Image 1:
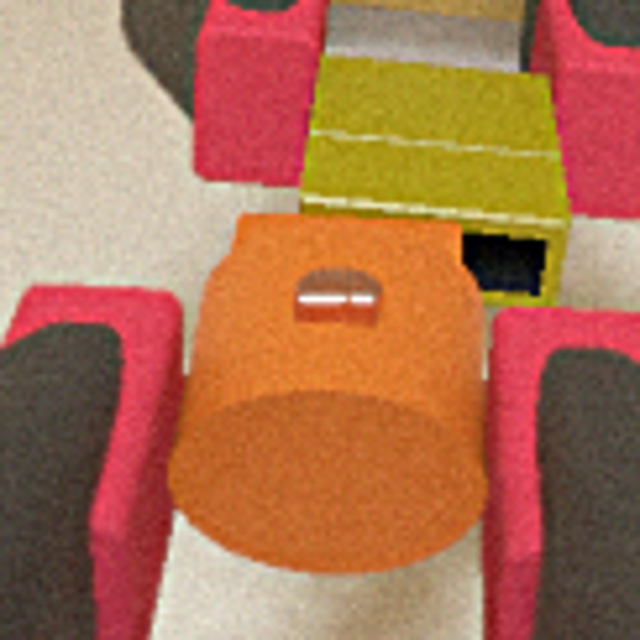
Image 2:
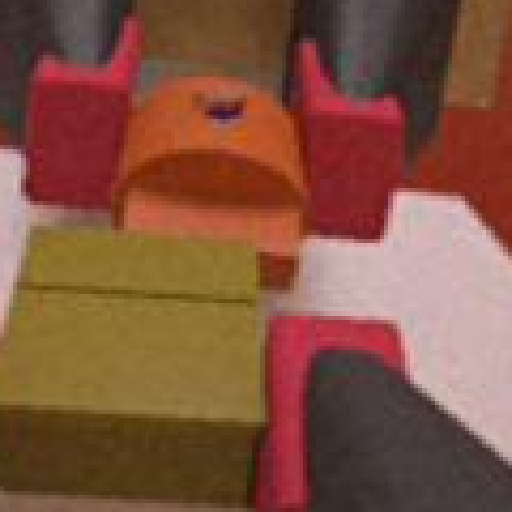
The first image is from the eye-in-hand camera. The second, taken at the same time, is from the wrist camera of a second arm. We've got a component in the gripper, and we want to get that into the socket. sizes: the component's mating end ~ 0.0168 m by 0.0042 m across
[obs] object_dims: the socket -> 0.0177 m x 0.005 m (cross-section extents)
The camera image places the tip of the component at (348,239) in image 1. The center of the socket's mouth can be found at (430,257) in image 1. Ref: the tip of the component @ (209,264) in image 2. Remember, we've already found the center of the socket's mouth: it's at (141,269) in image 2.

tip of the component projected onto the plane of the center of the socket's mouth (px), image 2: (209,265)
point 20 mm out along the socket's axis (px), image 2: (150,183)
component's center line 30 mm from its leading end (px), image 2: (211,144)
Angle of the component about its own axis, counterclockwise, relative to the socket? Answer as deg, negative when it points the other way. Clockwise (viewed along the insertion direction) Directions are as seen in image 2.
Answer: 2.9
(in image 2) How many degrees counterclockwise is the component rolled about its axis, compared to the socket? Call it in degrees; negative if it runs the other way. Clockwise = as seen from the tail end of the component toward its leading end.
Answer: 2.9
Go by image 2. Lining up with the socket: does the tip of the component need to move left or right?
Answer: left
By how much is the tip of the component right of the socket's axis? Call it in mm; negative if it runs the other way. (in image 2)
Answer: 6.3
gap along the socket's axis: 0.1 mm
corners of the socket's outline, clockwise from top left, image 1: (317,217), (548,239), (540,296), (312,274)
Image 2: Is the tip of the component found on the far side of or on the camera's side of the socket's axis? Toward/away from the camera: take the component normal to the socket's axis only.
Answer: camera's side
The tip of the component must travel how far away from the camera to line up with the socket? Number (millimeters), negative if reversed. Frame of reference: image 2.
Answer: 0.8
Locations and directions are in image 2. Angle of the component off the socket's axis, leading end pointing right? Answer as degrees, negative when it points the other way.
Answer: 0.0
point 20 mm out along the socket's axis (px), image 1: (430,391)
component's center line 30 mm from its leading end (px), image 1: (329,454)
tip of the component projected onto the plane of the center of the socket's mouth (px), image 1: (349,239)
